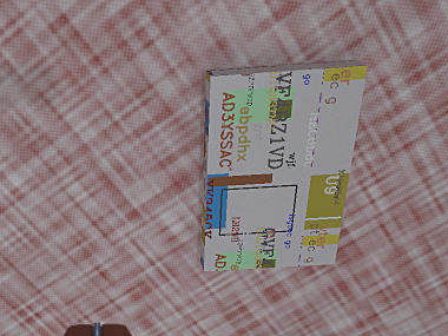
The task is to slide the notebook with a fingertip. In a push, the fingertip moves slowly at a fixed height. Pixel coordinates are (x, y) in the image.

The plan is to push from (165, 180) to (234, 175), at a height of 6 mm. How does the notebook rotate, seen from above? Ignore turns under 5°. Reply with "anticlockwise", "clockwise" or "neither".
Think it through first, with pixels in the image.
In the image, it goes mostly right.
The center of mass is at (274, 174).
The push's line passes through the center of mass.
Pushing right, through the center of mass, slides it with almost no turn.
Answer: neither
